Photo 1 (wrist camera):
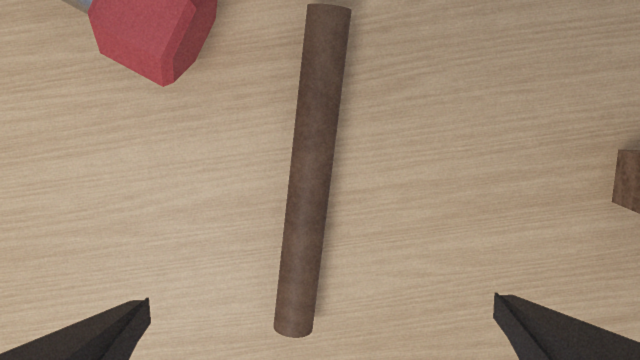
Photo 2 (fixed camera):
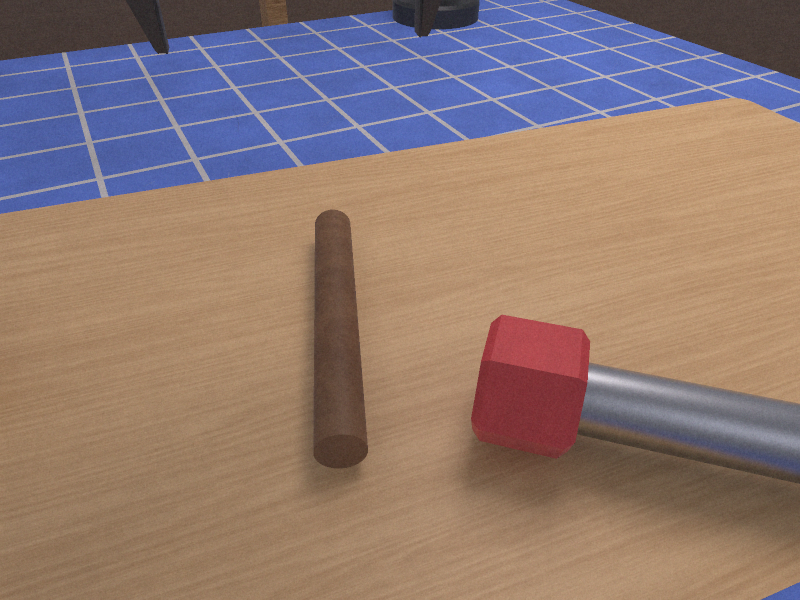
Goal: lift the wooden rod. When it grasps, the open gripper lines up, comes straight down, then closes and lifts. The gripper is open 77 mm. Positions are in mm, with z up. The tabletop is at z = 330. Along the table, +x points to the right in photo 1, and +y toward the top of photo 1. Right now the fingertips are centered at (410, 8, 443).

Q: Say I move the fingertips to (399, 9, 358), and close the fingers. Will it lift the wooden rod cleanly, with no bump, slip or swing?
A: No
